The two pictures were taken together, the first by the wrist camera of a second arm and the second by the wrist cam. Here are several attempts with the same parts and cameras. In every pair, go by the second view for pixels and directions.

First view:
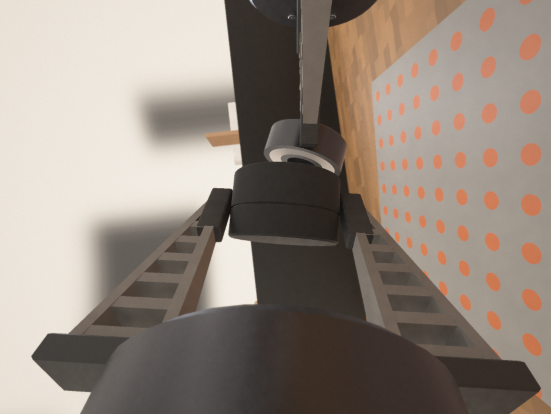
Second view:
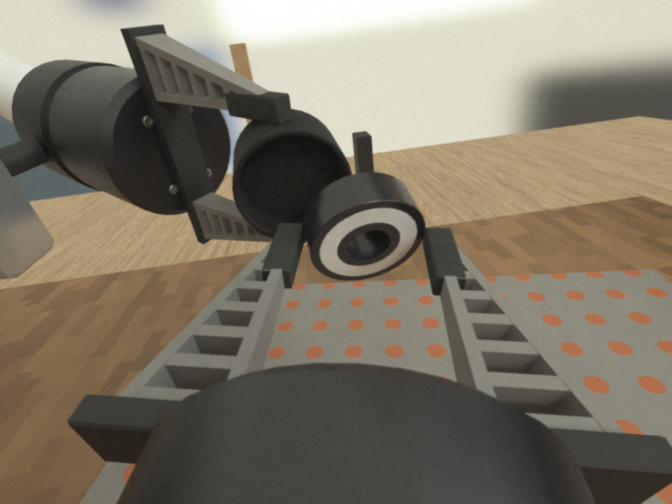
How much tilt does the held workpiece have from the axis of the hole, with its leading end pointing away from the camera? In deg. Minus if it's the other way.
-12
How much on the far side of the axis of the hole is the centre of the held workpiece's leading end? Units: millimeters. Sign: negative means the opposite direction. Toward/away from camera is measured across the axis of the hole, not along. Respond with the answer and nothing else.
12.0
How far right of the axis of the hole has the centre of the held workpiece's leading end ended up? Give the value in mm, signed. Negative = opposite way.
18.5
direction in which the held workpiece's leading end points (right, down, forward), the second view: [-0.22, -0.75, 0.62]

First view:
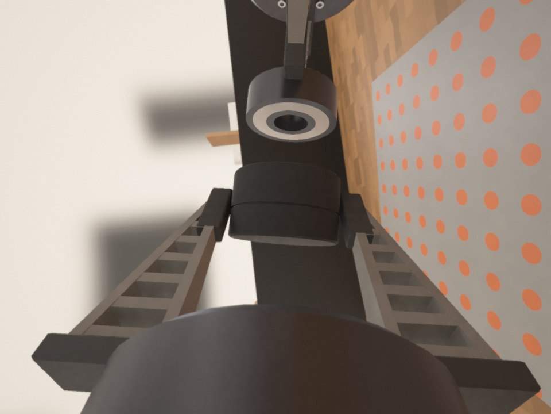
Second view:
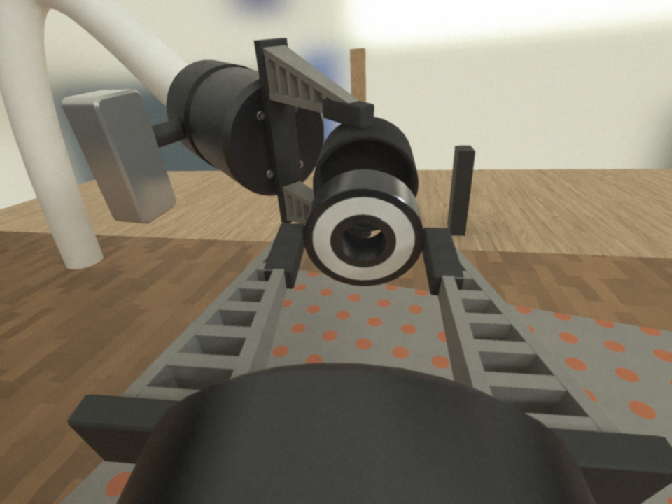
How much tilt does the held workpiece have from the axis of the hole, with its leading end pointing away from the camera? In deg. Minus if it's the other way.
0
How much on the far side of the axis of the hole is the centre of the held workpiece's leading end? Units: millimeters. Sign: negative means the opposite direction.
0.0
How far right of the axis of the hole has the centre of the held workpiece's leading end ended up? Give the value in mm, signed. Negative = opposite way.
0.0
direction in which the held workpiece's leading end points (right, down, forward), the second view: [0.08, -0.60, 0.79]

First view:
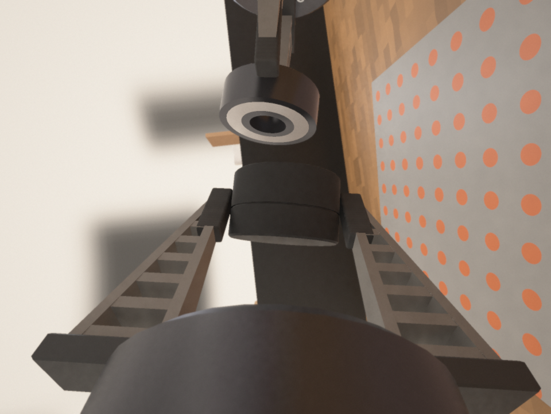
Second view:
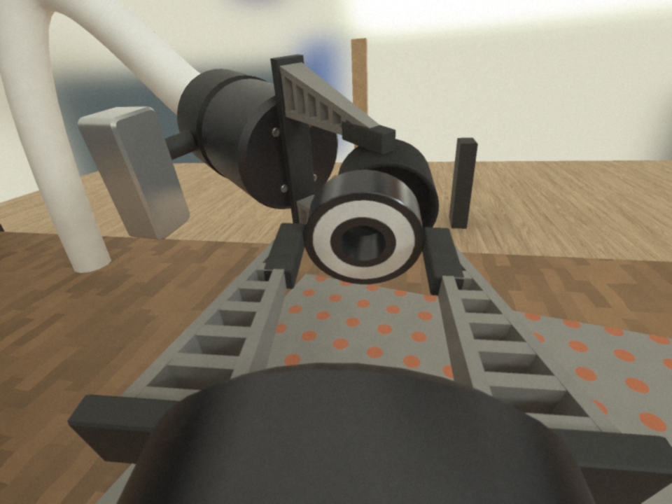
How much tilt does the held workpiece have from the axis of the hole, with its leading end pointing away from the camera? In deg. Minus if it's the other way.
-3
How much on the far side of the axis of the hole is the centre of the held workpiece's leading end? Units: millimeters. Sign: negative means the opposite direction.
-10.0
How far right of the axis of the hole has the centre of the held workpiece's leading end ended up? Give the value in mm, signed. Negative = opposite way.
-8.5
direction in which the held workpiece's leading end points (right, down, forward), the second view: [0.08, -0.66, 0.75]
